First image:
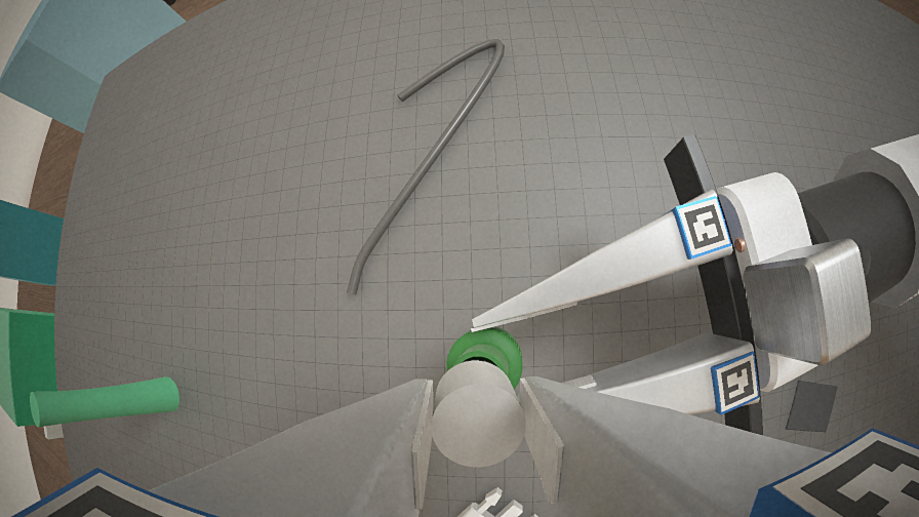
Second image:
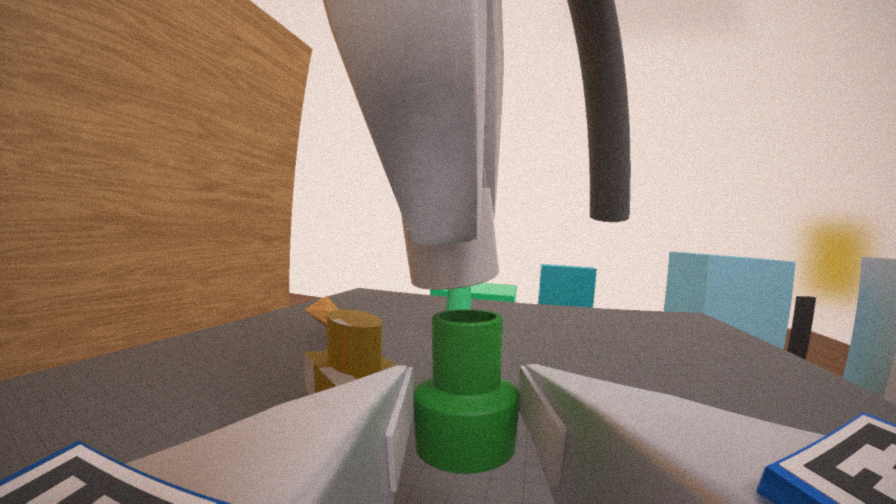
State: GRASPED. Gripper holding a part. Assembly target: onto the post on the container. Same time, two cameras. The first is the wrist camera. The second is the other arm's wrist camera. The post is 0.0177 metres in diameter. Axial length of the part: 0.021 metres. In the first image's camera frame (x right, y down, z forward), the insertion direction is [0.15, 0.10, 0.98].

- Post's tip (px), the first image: [478, 379]
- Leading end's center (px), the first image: [474, 397]
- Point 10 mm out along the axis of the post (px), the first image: [474, 386]
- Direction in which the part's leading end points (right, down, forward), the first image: [-0.01, 0.01, 1.00]
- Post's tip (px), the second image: [467, 316]
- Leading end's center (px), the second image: [455, 276]
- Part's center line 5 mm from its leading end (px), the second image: [452, 257]
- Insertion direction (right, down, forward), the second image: [0.00, 1.00, 0.04]
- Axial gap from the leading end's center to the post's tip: 9.7 mm
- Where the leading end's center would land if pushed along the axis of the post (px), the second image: [455, 315]
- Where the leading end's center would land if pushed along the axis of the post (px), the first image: [478, 388]
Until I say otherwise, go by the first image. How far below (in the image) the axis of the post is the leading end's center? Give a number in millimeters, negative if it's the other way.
3.1
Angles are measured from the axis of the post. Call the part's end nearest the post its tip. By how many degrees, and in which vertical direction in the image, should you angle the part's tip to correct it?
5° down
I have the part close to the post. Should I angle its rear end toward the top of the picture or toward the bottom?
Top
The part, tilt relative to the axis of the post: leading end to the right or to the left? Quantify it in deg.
Left, 9 degrees
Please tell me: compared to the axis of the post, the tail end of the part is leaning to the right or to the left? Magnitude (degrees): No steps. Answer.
Right, 9 degrees
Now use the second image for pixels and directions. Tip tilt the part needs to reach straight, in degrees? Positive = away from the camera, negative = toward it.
-8°
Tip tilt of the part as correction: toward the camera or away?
As correction, the tip should be tilted 8° toward the camera.
